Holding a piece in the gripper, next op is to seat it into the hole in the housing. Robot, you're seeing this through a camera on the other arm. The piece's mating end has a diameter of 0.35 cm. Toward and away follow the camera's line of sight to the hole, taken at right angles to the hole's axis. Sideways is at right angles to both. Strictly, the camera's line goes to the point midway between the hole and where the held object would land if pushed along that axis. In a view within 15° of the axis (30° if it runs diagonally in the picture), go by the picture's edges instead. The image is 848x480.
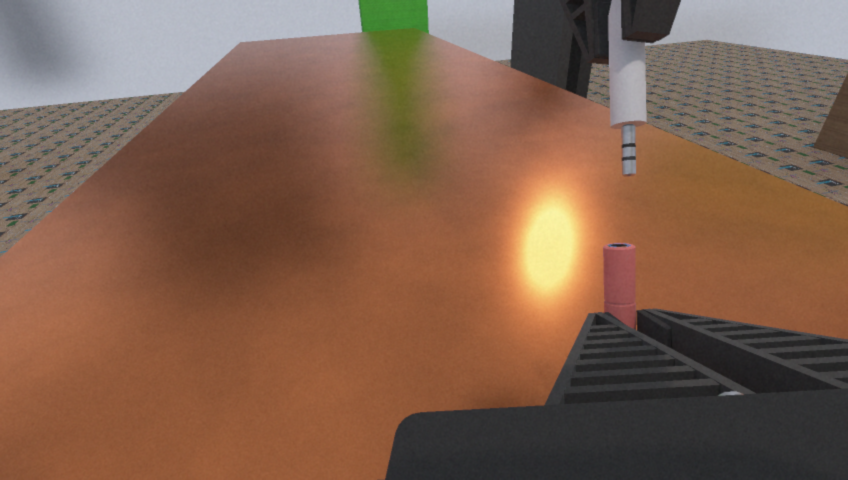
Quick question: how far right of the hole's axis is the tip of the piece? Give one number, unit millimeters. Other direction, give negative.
3

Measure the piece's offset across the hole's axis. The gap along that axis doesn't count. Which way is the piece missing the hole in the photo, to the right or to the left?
It's missing it to the right.

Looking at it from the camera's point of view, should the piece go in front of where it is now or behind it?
front

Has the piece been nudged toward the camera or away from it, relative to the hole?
Away from it

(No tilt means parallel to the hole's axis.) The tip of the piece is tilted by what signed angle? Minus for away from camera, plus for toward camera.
+9°

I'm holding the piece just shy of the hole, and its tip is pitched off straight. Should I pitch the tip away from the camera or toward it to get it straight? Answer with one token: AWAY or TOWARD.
AWAY

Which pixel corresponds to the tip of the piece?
[629, 176]

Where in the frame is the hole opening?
[619, 245]

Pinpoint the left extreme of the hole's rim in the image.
[610, 245]

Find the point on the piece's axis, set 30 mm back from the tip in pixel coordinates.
[627, 66]

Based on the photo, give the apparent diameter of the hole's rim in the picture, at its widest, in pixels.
17 px

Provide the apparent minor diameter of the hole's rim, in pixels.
3 px

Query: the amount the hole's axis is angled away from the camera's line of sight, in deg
79°

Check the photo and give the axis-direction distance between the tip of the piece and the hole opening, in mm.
18 mm

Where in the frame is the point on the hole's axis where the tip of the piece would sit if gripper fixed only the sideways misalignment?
[618, 178]

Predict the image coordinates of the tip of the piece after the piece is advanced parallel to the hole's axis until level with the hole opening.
[629, 241]

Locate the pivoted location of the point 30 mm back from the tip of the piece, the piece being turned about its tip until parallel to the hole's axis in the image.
[628, 61]
